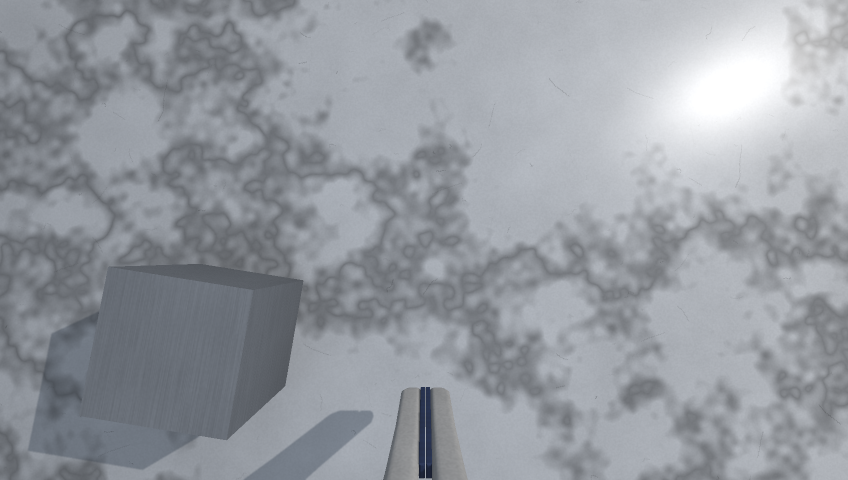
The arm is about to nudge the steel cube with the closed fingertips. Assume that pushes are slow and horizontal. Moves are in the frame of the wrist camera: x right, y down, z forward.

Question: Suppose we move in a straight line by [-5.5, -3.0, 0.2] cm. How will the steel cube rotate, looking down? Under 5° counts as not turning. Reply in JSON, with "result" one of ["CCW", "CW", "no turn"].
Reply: {"result": "CCW"}

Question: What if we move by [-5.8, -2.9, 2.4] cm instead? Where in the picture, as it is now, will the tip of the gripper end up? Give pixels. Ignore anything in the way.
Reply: [278, 292]
